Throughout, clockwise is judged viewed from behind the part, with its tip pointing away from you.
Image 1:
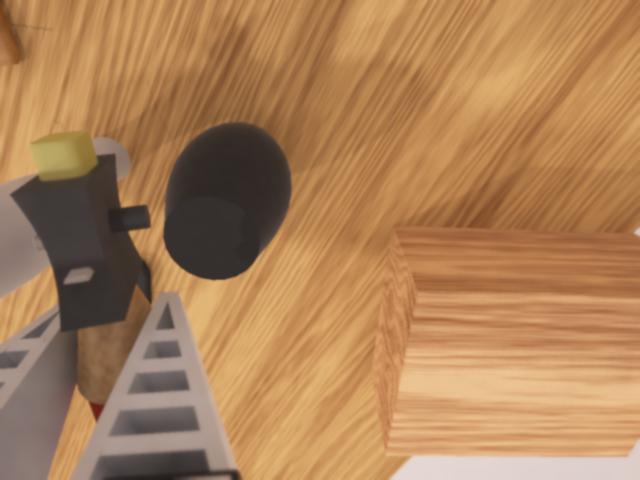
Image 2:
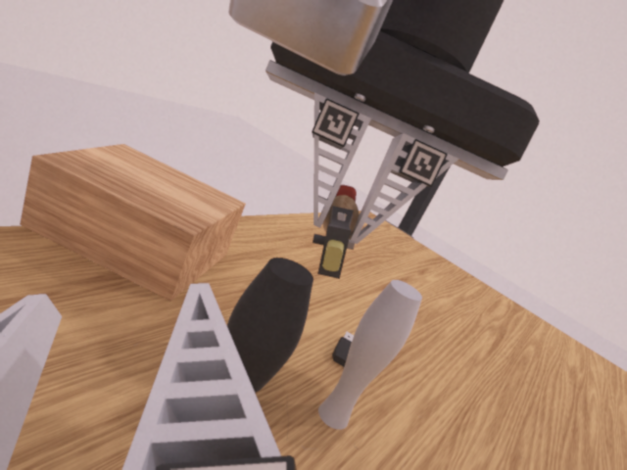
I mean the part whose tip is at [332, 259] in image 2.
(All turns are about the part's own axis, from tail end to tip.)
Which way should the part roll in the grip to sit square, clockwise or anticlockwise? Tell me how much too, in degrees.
anticlockwise, 12.7°
